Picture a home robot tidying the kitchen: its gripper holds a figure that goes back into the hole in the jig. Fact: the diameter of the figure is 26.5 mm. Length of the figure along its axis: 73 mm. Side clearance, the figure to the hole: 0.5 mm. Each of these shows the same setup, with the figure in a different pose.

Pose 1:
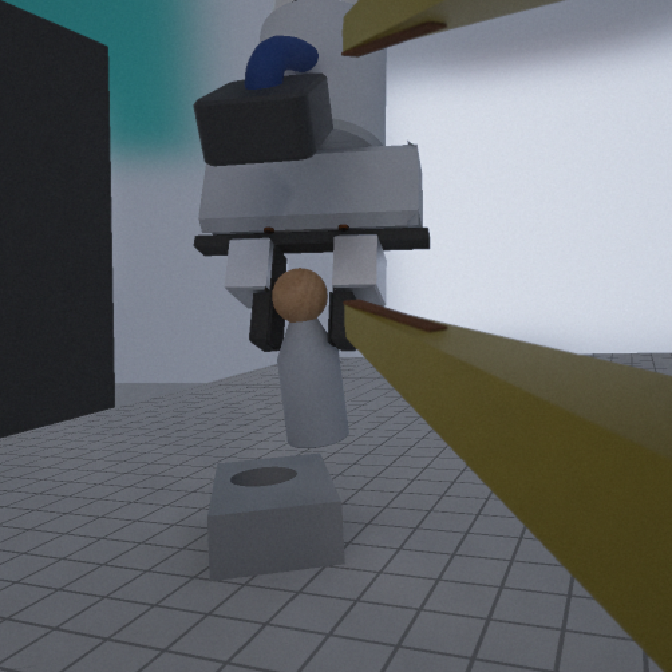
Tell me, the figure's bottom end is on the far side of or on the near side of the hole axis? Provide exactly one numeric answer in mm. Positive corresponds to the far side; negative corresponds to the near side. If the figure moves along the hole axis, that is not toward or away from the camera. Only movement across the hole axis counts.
3.1
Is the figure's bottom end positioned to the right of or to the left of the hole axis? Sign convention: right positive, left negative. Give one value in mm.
23.7
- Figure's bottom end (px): [318, 437]
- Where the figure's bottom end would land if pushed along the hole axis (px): [320, 469]
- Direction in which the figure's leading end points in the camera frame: [0.13, 0.99, -0.03]
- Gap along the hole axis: 12.7 mm

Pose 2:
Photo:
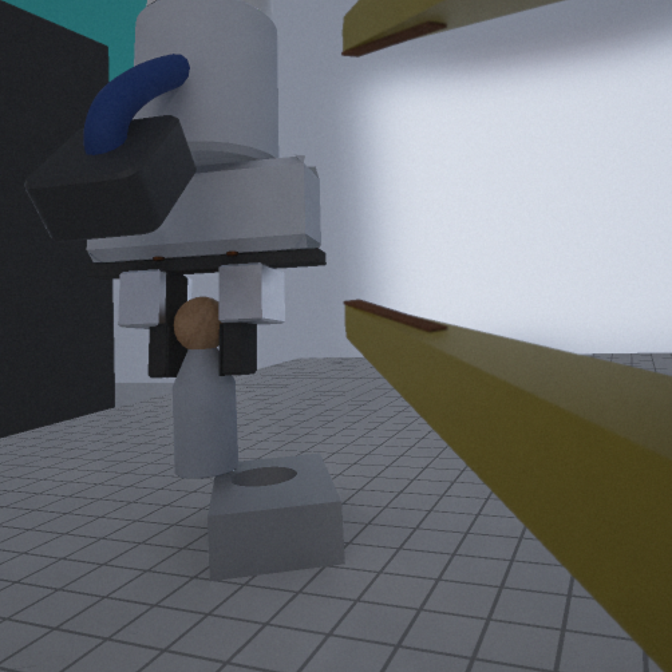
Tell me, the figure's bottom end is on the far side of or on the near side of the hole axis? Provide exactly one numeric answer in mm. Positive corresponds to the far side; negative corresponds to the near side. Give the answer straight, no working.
9.4
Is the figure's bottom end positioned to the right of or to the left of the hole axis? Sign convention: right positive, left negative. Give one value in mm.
-23.2
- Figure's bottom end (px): [207, 469]
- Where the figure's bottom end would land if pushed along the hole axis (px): [207, 476]
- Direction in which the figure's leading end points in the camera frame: [0.06, 0.99, -0.11]
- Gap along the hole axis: 2.8 mm

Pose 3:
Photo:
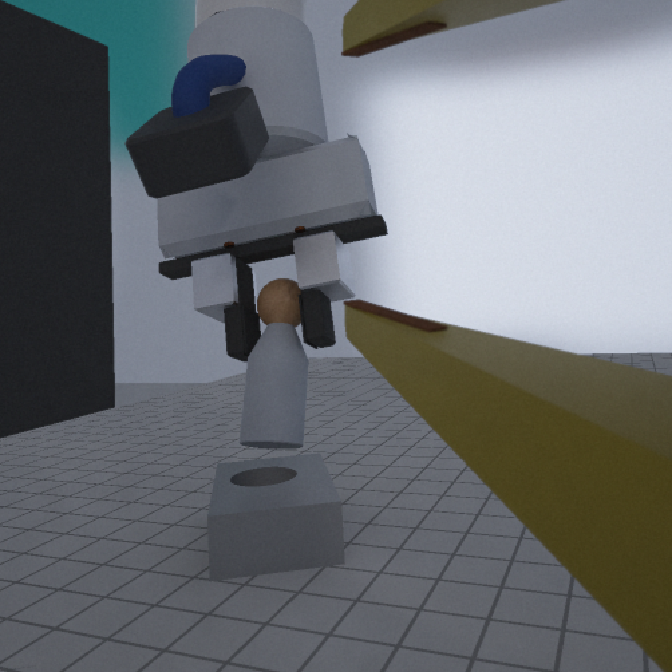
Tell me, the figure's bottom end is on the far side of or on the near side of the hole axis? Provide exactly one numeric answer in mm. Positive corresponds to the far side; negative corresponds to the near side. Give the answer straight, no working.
-3.1
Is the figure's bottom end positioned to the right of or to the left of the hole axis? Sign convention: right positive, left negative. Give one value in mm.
3.6
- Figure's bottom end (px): [271, 445]
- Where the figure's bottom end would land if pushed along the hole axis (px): [272, 477]
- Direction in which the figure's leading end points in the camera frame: [-0.04, 0.90, -0.44]
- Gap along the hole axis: 12.6 mm

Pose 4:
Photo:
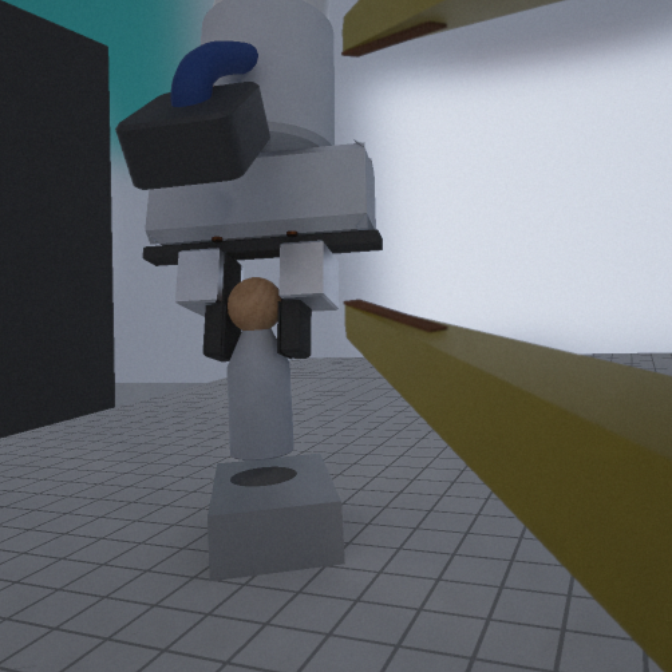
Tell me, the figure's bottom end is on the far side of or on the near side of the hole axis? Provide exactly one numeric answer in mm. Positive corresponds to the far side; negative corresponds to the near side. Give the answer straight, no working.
0.2
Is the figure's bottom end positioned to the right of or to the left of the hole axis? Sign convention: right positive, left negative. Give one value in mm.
-0.1
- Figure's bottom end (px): [262, 452]
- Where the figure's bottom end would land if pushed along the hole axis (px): [263, 476]
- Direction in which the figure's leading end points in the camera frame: [0.06, 0.99, -0.11]
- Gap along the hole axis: 9.6 mm

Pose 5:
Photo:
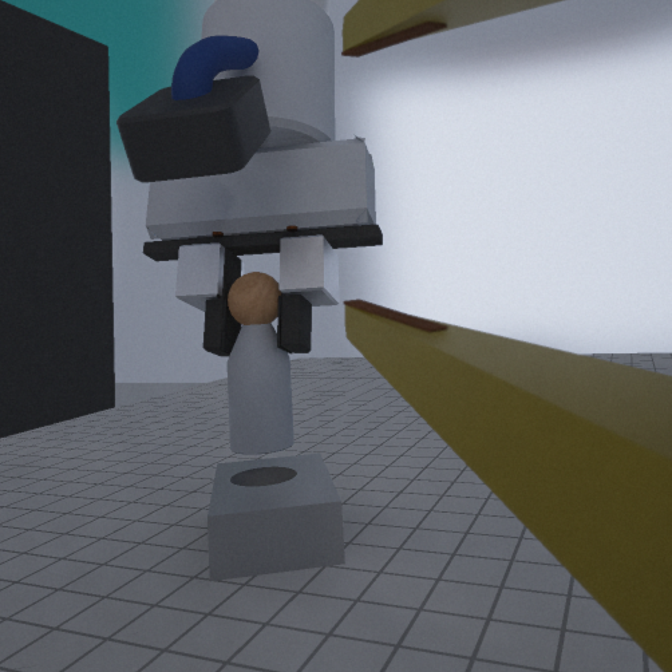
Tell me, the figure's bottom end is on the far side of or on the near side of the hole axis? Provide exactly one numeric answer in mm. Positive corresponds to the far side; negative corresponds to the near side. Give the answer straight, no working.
0.0
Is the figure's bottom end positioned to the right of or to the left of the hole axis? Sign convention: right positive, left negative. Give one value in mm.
0.0
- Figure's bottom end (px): [262, 446]
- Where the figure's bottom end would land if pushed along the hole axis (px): [263, 476]
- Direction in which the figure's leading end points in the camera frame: [0.06, 0.99, -0.11]
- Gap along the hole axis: 11.9 mm

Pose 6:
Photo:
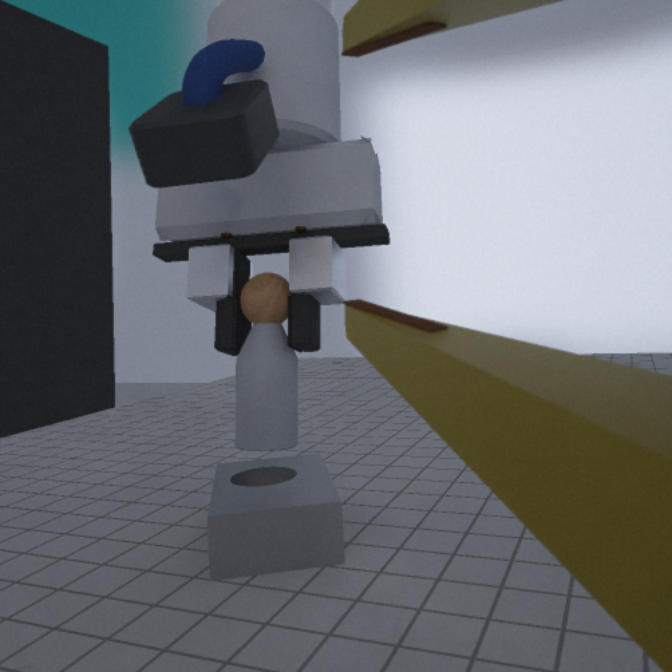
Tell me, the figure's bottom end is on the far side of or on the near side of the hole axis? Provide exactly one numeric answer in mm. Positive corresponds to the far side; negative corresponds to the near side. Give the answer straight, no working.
1.8
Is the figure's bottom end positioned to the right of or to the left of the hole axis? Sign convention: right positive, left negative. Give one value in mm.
1.7
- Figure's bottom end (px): [266, 445]
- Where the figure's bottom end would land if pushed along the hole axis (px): [267, 474]
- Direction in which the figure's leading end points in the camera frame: [0.01, 0.98, -0.17]
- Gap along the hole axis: 11.7 mm

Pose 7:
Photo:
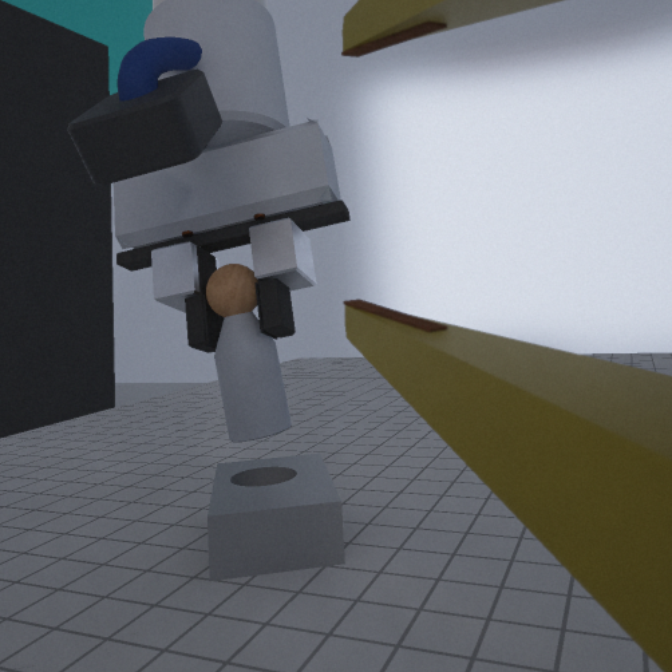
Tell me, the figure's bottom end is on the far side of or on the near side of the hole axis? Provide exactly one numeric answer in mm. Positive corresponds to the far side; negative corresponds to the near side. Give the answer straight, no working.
2.8
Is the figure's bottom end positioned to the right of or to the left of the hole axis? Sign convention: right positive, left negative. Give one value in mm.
-0.3
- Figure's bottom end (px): [261, 432]
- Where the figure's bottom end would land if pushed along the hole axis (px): [262, 474]
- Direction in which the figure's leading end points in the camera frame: [0.21, 0.97, -0.12]
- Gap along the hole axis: 16.8 mm

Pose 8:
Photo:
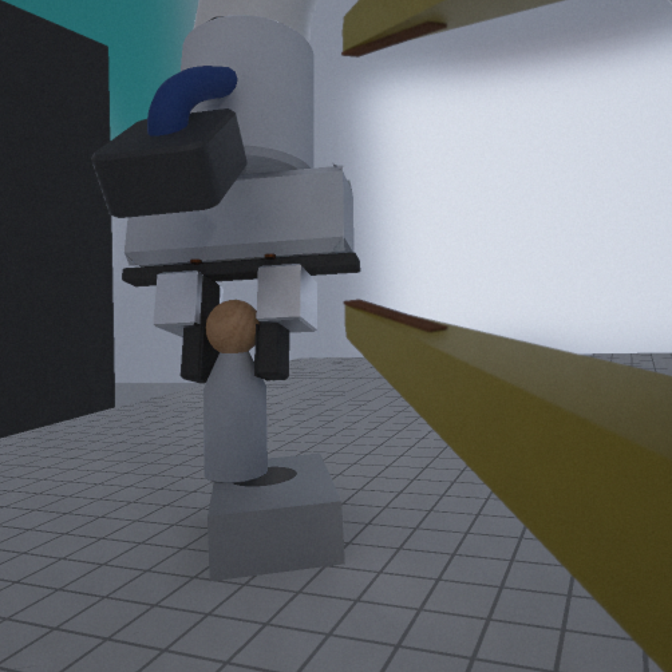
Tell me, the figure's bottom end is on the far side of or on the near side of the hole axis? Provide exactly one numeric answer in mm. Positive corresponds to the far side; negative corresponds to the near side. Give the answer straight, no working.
6.4
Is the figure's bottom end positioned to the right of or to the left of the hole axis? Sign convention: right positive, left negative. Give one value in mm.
-11.3
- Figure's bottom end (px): [236, 473]
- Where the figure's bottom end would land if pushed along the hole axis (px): [236, 474]
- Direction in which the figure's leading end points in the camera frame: [0.03, 1.00, -0.08]
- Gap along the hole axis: 0.7 mm
